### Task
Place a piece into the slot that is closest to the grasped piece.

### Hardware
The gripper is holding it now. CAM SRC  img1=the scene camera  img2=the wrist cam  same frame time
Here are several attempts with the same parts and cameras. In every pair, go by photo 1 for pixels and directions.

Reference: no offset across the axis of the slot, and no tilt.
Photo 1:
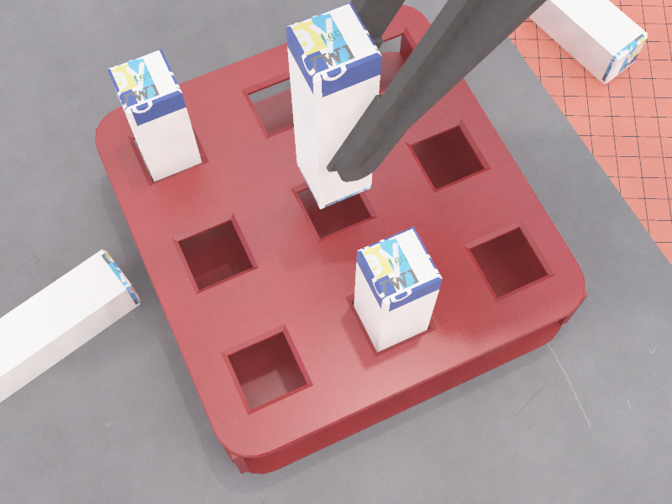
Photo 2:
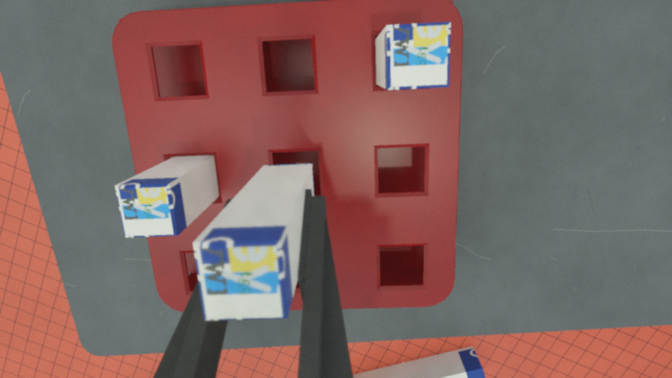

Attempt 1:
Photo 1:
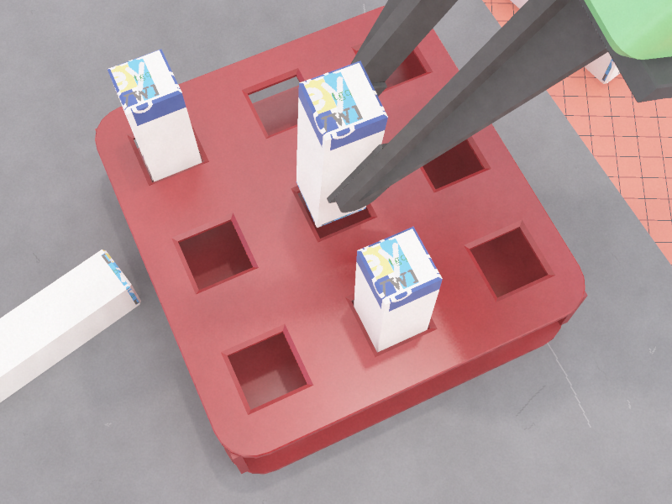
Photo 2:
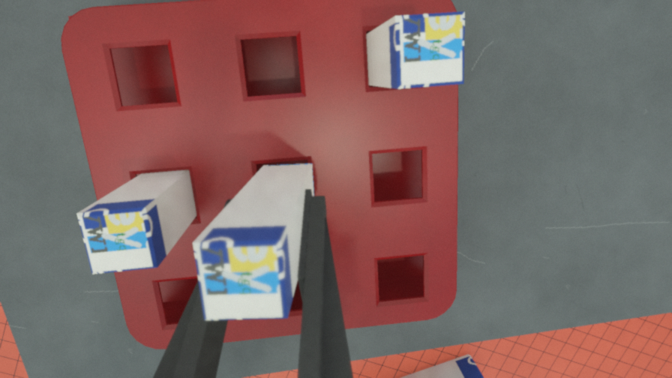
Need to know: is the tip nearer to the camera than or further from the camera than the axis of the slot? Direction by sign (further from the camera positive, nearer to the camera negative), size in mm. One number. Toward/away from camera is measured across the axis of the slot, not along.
+2

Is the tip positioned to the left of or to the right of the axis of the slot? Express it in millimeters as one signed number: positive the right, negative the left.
-1

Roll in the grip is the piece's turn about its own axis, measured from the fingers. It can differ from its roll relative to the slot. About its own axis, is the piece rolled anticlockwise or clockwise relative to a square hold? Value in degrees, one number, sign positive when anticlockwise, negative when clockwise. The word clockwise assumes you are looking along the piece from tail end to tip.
0.0
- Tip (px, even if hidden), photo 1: (330, 196)
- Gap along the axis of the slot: 1 mm

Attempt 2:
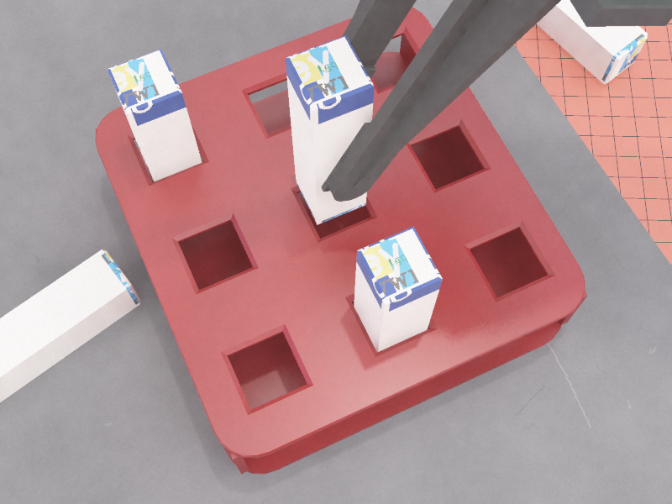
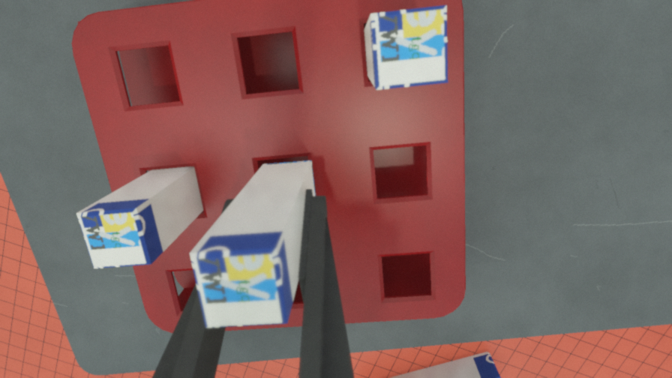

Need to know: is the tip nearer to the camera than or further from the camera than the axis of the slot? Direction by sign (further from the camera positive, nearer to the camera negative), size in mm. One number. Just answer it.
+2

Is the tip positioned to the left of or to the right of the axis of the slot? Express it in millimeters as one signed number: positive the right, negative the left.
-1

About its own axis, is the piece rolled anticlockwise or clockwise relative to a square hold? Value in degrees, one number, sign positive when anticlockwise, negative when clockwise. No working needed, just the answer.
+2.4
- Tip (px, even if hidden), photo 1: (330, 194)
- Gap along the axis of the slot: 2 mm
